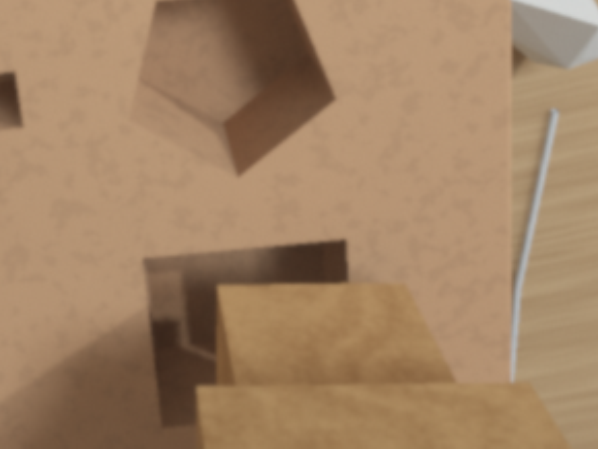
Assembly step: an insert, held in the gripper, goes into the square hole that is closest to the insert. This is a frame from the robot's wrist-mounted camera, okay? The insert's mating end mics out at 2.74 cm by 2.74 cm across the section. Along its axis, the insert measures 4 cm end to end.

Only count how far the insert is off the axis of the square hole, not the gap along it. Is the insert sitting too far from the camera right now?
Yes
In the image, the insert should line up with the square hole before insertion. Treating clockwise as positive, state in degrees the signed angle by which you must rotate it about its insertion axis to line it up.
-5°
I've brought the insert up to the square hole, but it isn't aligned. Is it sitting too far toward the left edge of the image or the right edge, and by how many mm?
The right edge, 7.3 mm
